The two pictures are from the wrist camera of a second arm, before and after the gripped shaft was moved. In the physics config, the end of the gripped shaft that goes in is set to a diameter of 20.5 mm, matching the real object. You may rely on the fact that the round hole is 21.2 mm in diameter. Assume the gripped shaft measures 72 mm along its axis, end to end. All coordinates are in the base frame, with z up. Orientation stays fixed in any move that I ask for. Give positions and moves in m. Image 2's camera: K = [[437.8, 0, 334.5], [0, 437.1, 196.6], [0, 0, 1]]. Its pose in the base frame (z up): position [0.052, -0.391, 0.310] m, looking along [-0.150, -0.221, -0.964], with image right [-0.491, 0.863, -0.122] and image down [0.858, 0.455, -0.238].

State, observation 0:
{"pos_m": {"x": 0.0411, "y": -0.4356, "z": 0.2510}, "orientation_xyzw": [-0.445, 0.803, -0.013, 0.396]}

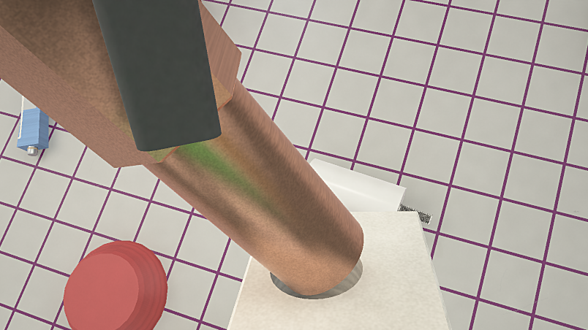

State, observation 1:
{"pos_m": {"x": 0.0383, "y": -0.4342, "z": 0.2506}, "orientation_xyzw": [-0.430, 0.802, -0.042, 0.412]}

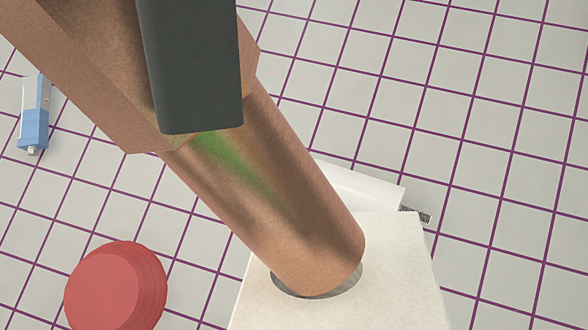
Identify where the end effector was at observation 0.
{"x": 0.0411, "y": -0.4356, "z": 0.2510}

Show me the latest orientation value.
[-0.430, 0.802, -0.042, 0.412]

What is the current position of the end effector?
{"x": 0.0383, "y": -0.4342, "z": 0.2506}

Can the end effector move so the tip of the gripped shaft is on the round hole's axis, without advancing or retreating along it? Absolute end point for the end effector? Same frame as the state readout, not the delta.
{"x": 0.0380, "y": -0.4365, "z": 0.2492}

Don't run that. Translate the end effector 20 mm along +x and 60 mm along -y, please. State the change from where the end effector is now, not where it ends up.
{"x": 0.0200, "y": -0.0600, "z": 0.0000}
